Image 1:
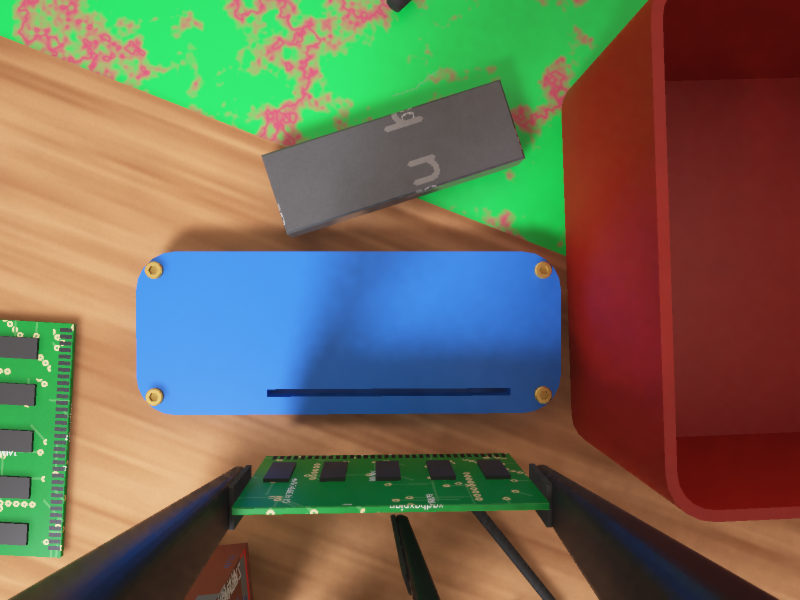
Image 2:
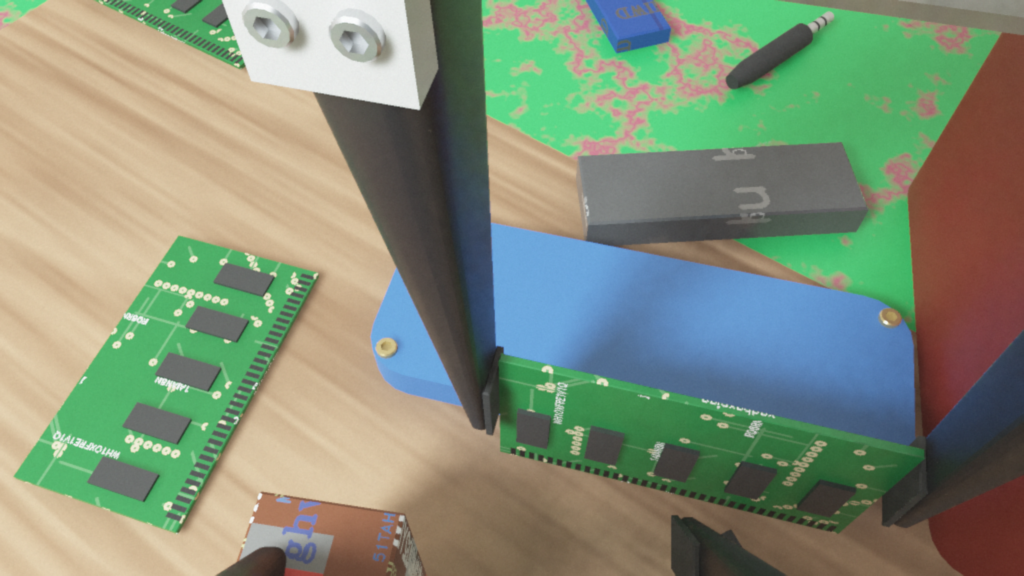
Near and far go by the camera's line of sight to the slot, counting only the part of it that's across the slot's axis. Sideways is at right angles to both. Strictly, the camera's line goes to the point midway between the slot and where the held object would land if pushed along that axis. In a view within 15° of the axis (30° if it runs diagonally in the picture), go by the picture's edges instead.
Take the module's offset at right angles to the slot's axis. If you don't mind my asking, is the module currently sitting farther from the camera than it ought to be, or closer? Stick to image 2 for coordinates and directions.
closer
